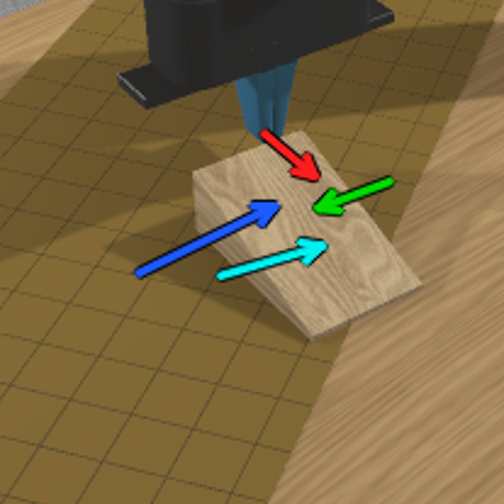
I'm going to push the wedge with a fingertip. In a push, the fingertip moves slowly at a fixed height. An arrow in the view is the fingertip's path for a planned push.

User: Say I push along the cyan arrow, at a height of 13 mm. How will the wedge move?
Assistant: It slides, and turns counterclockwise by about 30° (seen from above).
